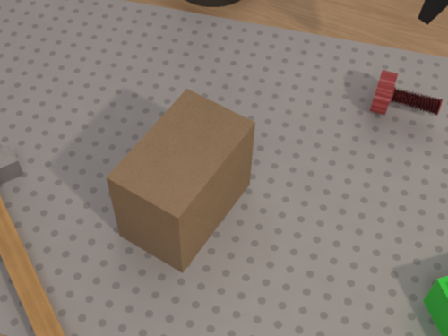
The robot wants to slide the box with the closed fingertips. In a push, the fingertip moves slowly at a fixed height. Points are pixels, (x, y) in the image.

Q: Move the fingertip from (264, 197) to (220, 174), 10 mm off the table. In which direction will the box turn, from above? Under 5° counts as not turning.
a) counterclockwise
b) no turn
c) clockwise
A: a
